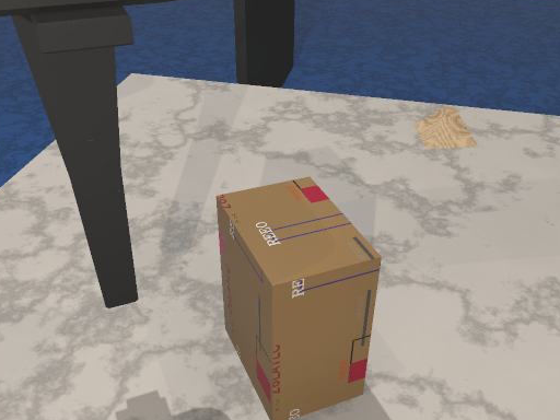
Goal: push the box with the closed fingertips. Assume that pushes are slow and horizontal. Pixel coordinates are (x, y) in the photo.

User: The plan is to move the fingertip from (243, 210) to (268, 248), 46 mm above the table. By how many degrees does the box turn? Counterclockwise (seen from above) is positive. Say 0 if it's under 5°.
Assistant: 0
